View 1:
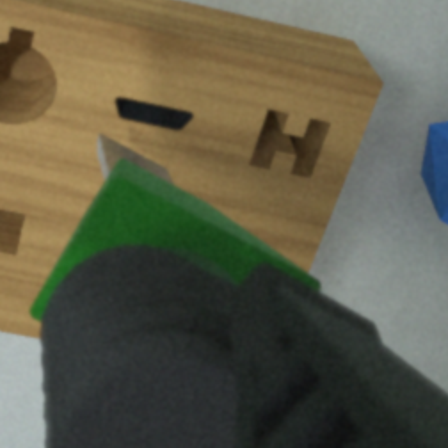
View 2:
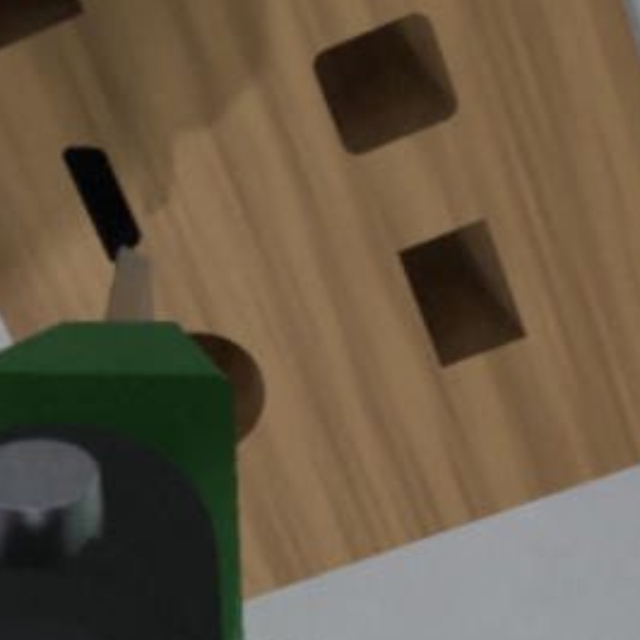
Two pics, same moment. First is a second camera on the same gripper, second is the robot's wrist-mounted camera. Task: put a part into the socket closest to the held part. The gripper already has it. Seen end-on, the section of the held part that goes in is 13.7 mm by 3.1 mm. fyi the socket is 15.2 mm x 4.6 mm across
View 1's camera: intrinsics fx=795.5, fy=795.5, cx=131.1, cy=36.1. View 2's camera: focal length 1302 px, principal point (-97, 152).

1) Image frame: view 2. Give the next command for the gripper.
Swing the part's back end 10° right and 4° farther from the camera, pivoting on its tip. Turn it 19° counterclockwise, as seen from its back end. Shift the part 4.6 mm closer to the camera. Then slide it straight in.
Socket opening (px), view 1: (152, 114)
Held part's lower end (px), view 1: (128, 157)
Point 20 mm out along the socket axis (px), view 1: (156, 170)
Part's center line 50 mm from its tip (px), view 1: (192, 337)
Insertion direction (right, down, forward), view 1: [0.00, -0.37, 0.93]
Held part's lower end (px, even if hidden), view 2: (139, 307)
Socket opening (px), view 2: (104, 201)
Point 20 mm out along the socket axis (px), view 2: (125, 277)
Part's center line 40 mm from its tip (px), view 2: (100, 541)
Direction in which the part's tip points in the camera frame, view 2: [0.24, -0.30, 0.92]
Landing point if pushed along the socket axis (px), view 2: (119, 236)
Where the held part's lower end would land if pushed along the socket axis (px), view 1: (128, 108)

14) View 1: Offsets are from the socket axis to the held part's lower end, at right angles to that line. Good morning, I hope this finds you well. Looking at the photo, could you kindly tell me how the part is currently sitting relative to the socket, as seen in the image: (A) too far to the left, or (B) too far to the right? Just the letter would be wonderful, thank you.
A

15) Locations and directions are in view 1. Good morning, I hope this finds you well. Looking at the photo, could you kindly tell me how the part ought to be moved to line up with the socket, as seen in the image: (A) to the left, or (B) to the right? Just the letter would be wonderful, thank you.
B

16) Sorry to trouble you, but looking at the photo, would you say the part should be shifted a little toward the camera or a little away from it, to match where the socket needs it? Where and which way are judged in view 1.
away

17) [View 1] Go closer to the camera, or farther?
Farther.
